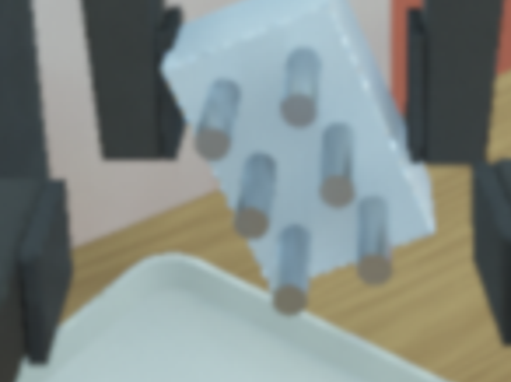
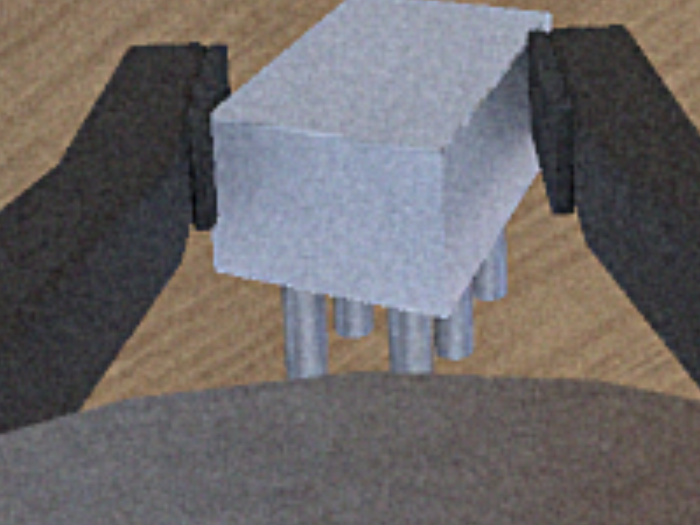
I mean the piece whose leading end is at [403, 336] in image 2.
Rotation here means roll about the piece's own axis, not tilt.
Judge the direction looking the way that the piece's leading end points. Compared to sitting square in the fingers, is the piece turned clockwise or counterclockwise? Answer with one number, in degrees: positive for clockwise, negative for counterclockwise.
+23

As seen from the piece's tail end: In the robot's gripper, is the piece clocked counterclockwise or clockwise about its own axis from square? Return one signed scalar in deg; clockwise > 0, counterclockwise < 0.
+23

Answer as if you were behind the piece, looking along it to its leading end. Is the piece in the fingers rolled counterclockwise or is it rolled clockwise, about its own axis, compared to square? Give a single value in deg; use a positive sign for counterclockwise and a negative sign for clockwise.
-23

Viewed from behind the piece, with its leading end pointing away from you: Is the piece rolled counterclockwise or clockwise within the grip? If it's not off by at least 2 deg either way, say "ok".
Clockwise
